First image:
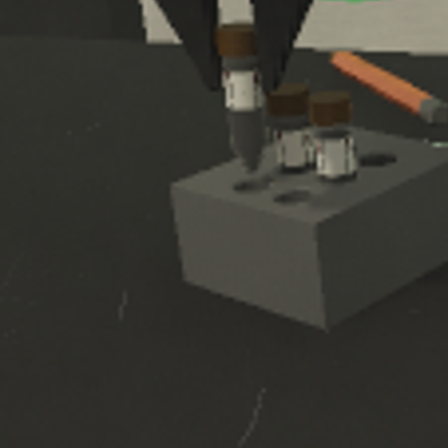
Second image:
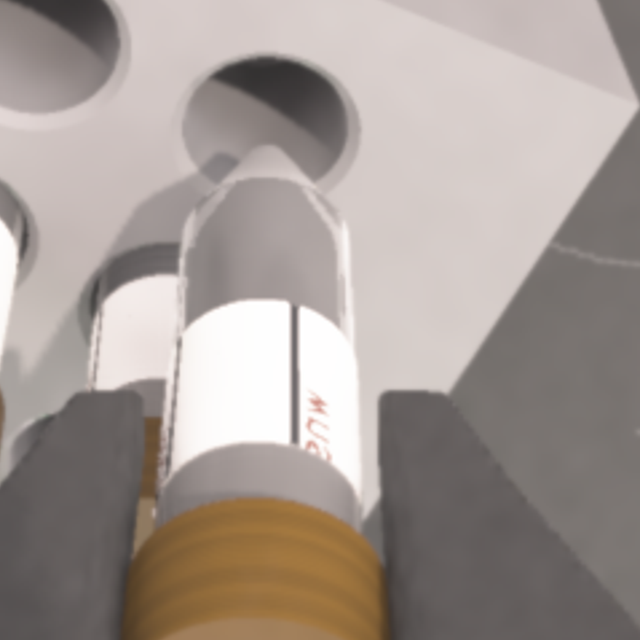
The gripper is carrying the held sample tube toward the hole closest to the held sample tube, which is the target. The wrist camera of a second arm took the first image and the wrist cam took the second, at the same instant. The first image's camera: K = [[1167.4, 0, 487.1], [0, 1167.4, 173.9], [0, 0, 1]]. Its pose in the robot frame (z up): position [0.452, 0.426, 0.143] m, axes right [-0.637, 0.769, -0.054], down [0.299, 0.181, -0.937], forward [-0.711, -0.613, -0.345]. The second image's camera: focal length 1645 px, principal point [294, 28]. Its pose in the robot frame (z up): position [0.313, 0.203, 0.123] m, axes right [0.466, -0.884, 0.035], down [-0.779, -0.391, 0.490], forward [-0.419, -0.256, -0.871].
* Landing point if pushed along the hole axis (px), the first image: [253, 184]
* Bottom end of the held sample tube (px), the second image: [267, 161]
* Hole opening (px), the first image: [254, 184]
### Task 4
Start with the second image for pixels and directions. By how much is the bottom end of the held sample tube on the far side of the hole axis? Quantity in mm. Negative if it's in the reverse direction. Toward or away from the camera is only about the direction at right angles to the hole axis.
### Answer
0
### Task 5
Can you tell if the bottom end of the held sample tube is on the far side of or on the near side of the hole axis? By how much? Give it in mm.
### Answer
0 mm
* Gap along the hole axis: 3 mm
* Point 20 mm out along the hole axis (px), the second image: [272, 329]
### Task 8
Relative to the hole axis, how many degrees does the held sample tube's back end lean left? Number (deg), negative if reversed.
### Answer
+2
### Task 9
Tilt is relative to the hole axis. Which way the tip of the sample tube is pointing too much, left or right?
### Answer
It points too much to the right.
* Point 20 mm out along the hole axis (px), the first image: [245, 117]
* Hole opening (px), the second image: [265, 135]
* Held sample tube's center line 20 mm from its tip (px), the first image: [245, 106]
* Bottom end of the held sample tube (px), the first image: [252, 174]
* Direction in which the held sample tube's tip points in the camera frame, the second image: [0.00, -0.49, 0.87]
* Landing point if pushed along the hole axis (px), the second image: [266, 134]
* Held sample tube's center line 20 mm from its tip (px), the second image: [262, 367]
